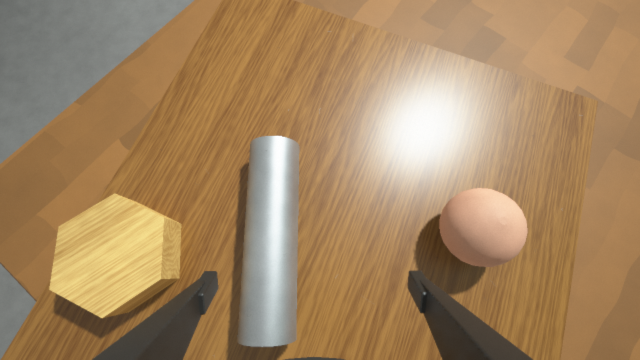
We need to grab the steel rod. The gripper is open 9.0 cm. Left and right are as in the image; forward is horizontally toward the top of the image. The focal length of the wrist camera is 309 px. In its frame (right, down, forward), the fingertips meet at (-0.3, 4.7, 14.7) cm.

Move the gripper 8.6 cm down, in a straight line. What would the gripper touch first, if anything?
The steel rod

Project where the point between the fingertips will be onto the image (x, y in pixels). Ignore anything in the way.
(313, 276)

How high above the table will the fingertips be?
2.7 cm

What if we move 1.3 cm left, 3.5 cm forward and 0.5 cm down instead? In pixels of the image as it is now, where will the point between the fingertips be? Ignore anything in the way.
(288, 208)

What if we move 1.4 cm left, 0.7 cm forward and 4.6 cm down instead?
(290, 265)

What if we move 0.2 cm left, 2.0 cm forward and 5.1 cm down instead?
(310, 245)

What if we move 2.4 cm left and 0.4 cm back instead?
(262, 289)

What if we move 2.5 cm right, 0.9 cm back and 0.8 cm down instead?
(364, 299)

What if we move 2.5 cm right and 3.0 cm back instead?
(368, 350)
